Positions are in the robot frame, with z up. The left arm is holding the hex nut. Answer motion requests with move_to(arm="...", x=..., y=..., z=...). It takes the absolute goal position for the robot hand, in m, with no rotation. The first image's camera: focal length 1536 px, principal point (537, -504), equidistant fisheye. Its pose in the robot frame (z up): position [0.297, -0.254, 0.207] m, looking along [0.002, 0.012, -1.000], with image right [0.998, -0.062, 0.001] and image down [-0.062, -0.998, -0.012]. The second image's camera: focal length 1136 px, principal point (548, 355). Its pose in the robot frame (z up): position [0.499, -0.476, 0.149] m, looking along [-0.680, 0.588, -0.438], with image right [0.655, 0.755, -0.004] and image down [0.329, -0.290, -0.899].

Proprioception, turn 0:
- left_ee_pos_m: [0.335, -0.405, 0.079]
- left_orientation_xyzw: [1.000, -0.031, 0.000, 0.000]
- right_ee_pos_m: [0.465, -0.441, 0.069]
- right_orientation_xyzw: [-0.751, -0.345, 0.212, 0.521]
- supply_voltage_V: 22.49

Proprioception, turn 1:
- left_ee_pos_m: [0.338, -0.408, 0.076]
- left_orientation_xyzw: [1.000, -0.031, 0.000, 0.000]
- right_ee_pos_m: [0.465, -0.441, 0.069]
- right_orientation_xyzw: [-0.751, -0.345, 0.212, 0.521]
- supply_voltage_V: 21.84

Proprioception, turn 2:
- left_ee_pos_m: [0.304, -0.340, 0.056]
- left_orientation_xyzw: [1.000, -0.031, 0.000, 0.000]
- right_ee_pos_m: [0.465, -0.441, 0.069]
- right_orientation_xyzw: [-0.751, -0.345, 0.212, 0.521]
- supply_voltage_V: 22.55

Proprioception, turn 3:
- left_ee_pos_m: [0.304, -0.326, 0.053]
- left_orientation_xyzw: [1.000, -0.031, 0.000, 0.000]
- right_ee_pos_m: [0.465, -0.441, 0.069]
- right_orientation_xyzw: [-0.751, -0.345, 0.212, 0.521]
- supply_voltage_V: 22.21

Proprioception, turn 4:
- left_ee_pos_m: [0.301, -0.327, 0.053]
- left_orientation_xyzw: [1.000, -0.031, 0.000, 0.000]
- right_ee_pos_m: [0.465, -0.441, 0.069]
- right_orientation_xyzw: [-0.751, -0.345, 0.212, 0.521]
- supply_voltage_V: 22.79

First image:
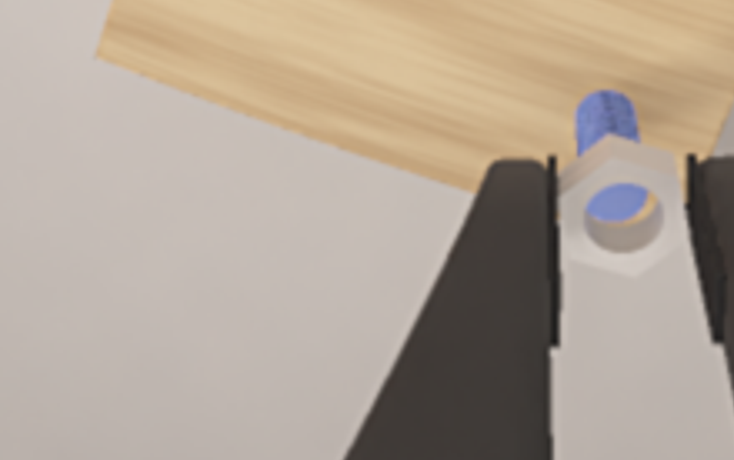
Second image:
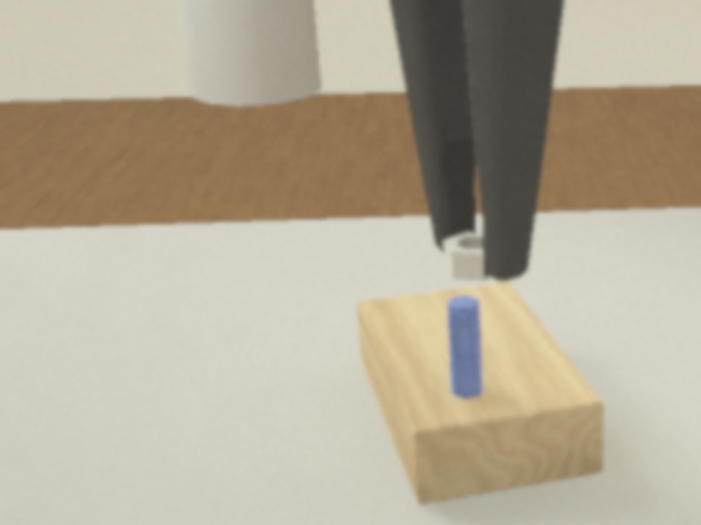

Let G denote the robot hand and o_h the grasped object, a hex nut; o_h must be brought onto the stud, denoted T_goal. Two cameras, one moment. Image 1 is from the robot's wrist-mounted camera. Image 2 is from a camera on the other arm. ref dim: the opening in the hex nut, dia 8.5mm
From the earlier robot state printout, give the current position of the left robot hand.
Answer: [0.301, -0.327, 0.053]
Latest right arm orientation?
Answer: [-0.751, -0.345, 0.212, 0.521]
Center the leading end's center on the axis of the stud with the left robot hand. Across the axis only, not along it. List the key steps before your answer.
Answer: Now at [0.301, -0.327, 0.053]
Move by [0.000, -0.004, 0.000]
x: 0.301 + 0.000 = 0.301
y: -0.327 - 0.004 = -0.331
z: 0.053 + 0.000 = 0.053
Answer: move_to(arm="left", x=0.301, y=-0.331, z=0.053)
